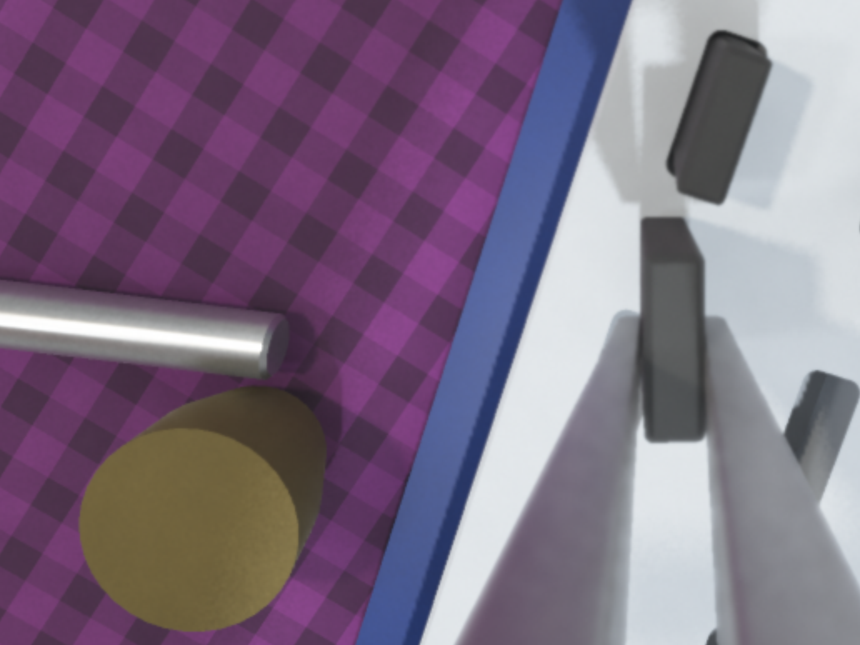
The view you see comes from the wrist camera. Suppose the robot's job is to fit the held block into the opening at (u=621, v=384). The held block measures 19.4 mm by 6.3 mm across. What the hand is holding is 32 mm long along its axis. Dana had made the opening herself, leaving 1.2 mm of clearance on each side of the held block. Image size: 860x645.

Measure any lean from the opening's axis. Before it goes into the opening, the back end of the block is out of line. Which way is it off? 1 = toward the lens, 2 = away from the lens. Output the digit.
1
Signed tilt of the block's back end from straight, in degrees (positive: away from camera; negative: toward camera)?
-8.1°
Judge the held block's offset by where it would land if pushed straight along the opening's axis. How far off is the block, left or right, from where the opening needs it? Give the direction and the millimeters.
5 mm right
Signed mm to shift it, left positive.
5 mm
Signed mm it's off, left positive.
-5 mm
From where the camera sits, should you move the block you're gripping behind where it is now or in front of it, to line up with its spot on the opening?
Behind
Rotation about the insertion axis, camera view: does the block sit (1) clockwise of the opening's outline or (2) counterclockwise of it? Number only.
2
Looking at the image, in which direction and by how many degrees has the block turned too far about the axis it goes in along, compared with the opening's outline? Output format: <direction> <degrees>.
counterclockwise 18.6
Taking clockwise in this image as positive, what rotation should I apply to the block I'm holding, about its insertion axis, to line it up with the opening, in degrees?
+18.6°
